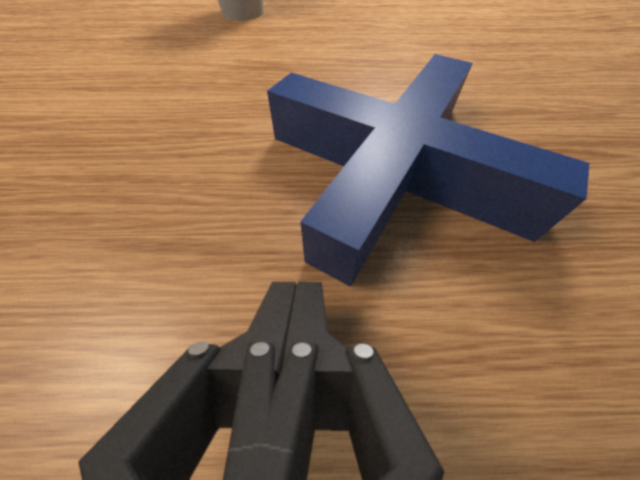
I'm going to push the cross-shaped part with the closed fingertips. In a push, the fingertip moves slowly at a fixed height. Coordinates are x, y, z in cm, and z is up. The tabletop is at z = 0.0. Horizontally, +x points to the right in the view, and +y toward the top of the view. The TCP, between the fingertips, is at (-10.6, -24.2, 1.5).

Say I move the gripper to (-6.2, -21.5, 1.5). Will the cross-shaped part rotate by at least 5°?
Yes.
